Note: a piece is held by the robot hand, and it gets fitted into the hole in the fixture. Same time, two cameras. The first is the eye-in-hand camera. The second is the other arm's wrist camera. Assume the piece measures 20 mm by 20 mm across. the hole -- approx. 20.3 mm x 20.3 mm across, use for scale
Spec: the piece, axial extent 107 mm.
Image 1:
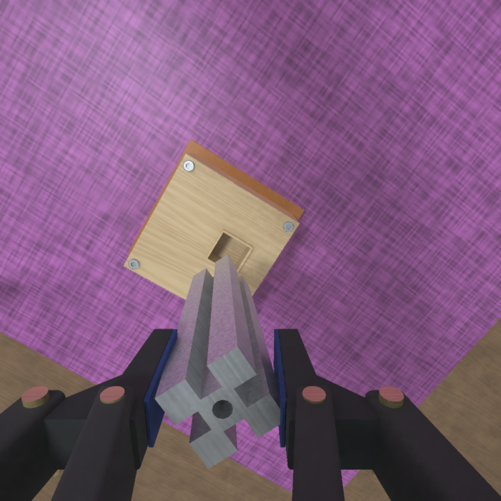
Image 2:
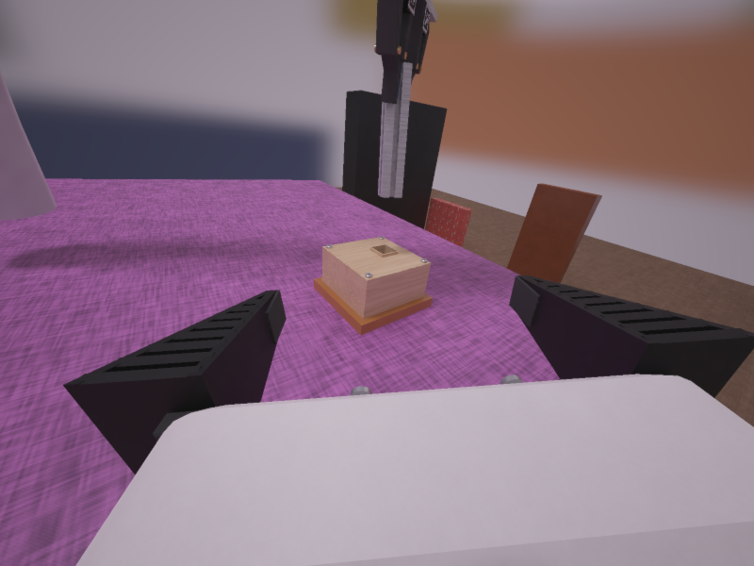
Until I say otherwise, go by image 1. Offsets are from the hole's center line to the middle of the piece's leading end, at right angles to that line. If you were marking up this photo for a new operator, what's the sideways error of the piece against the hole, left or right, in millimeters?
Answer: Left, 1.4 mm
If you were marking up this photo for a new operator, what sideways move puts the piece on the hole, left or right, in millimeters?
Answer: Right, 1.4 mm
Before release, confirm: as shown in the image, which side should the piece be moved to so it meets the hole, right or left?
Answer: Right
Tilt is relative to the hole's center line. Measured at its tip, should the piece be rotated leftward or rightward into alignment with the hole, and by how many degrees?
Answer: Rightward, 3.3°
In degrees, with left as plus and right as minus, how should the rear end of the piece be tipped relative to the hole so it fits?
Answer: +3.3°
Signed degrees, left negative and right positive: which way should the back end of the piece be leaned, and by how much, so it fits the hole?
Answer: -3.3°
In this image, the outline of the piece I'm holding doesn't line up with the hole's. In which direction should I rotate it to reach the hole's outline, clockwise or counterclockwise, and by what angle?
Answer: Counterclockwise, 26.9°.
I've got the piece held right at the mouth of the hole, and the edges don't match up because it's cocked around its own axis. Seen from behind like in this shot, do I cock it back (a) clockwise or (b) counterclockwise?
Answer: b
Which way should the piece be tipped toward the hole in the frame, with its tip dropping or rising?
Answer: rising
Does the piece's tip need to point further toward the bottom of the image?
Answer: No
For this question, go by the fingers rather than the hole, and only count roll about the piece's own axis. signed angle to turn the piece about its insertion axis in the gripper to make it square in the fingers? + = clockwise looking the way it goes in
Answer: +31.8°
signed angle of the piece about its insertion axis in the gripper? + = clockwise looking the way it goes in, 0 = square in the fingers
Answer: -31.8°
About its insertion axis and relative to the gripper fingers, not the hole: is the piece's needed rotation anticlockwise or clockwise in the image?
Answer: clockwise
